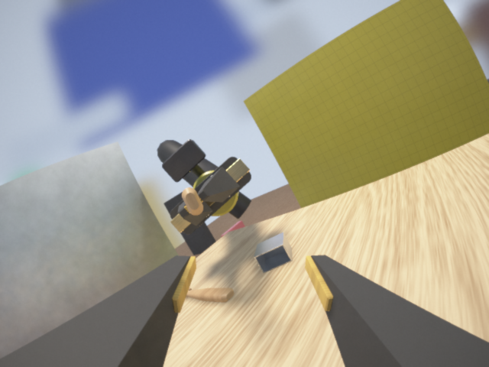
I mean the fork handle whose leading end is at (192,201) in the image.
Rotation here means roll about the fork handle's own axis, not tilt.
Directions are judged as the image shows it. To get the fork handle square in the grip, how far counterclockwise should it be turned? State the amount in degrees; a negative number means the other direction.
+15.6
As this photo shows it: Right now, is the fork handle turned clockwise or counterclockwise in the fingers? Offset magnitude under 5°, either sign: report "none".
clockwise
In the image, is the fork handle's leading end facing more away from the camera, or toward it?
toward
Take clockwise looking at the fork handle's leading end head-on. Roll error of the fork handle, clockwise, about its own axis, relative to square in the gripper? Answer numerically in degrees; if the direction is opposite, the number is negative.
+15.6
